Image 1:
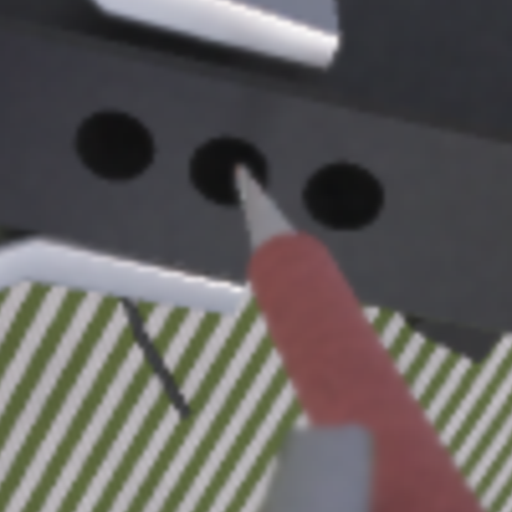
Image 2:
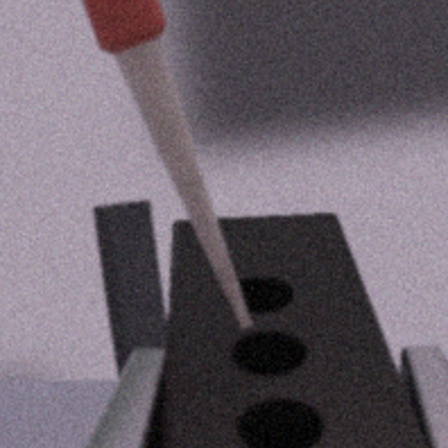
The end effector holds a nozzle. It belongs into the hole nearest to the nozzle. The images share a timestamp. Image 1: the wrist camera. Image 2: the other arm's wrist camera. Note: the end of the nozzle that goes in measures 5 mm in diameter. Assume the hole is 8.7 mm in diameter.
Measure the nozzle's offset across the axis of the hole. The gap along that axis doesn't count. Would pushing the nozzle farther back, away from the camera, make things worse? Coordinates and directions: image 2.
Yes
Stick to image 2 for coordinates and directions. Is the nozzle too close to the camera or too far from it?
Too far
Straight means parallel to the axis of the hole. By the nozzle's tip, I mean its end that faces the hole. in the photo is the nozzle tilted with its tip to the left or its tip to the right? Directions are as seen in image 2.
right
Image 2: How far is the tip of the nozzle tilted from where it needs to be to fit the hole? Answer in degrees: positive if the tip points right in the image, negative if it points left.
+19°
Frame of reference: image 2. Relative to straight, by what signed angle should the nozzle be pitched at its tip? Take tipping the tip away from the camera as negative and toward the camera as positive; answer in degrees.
-9°
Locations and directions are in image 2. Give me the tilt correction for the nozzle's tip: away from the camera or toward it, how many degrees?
Away from the camera, 9°
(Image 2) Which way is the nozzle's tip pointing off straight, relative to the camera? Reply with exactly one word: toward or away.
toward
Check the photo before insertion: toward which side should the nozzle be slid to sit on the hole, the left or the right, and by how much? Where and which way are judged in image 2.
The right, 2 mm
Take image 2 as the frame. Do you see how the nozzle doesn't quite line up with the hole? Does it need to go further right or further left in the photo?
It needs to go further right.
